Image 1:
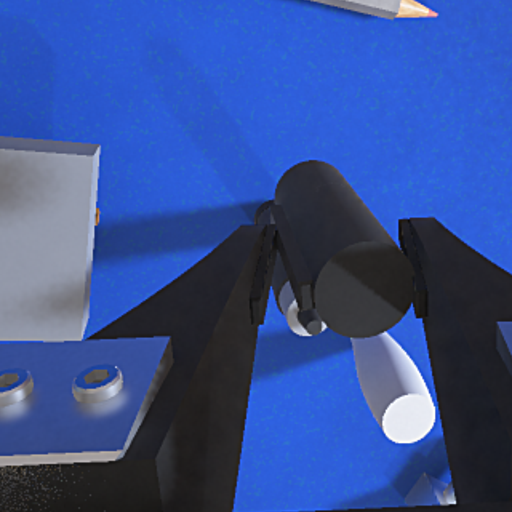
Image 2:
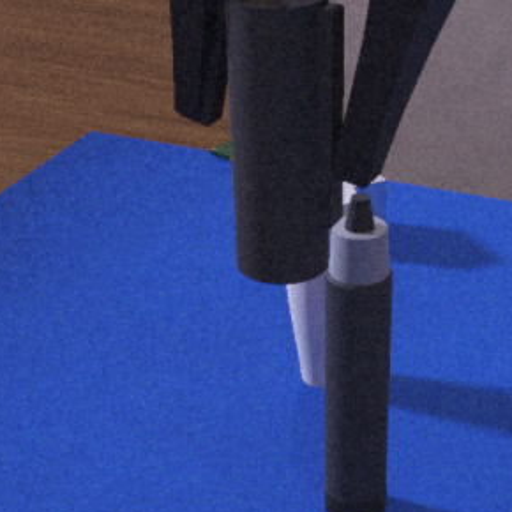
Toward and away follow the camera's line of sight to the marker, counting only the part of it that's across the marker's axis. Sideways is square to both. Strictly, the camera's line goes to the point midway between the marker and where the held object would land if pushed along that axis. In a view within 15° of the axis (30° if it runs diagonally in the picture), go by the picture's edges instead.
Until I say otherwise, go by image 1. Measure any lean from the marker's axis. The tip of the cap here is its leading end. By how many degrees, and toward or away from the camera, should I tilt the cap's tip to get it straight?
2 degrees, away from the camera.
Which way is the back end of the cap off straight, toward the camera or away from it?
Away from the camera, by 2°.
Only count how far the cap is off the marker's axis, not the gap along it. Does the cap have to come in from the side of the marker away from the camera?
No
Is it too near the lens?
Yes
